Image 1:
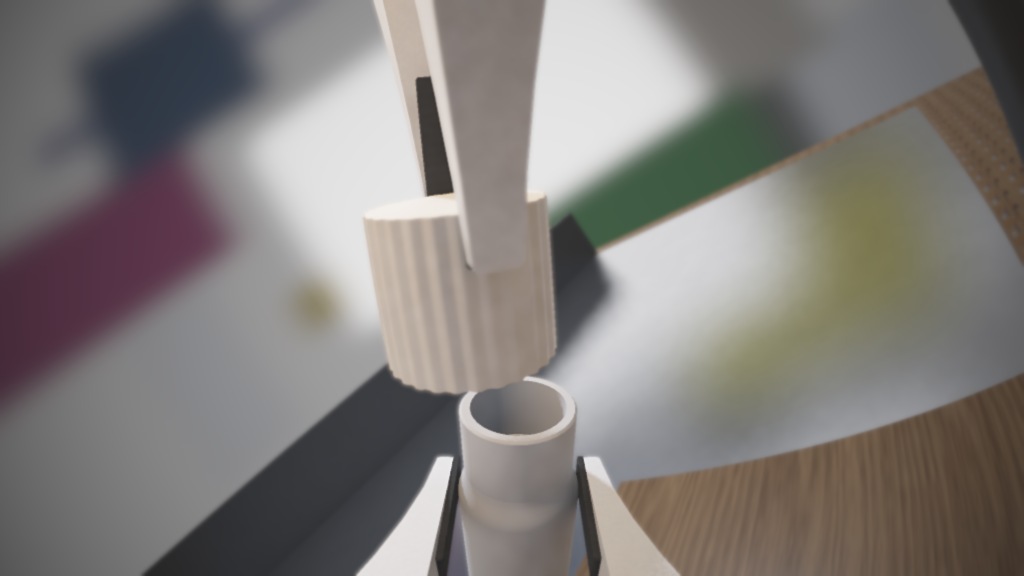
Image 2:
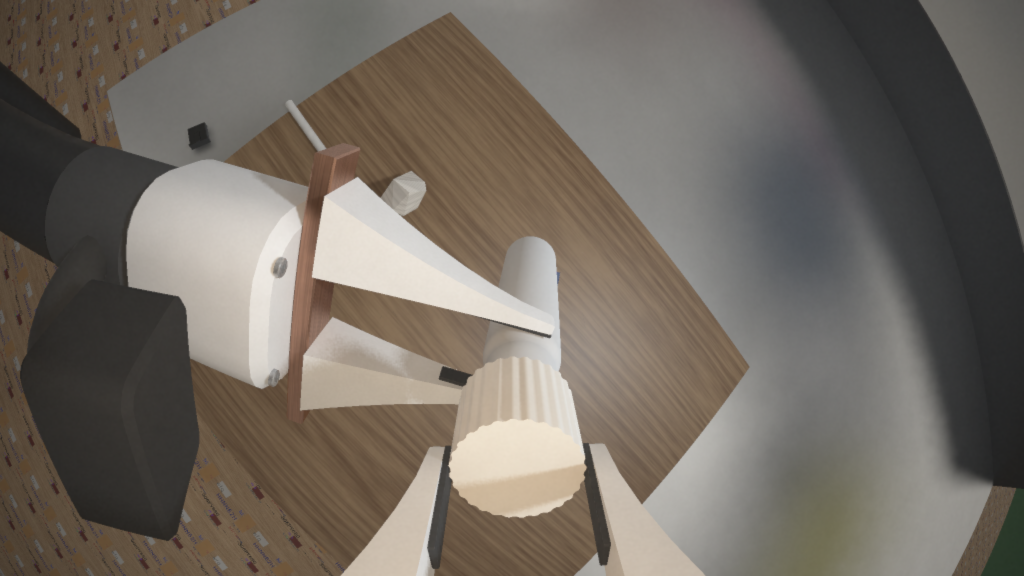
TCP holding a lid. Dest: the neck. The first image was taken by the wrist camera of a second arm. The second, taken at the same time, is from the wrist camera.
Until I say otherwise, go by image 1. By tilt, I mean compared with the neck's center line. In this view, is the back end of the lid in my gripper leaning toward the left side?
Yes
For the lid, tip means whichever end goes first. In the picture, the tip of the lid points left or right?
right
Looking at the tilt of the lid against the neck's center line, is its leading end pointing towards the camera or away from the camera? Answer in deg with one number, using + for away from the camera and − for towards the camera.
-3
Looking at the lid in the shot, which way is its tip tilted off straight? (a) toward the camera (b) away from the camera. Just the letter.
a
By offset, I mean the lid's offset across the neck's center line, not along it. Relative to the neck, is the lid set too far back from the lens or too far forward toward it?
Too far forward toward the lens, 2 mm.
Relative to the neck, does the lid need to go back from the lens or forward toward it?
Back from the lens, 2 mm.
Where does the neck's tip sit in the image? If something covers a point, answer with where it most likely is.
(518, 405)
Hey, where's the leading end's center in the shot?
(472, 350)
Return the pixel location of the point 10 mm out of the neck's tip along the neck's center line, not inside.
(518, 352)
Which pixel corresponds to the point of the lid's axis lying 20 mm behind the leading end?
(456, 217)
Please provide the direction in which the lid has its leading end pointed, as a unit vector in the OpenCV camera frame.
[0.08, 0.95, 0.30]
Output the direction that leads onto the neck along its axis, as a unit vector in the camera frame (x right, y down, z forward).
[0.00, 0.94, 0.34]
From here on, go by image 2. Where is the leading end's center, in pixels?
(516, 405)
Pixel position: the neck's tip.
(518, 399)
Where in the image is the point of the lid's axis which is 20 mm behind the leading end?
(517, 465)
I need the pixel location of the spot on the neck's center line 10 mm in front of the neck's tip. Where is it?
(515, 425)
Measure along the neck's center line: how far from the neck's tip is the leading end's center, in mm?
12 mm
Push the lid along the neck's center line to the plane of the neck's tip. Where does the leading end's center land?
(519, 376)
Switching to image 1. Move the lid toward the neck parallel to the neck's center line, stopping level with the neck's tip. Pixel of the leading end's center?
(475, 412)
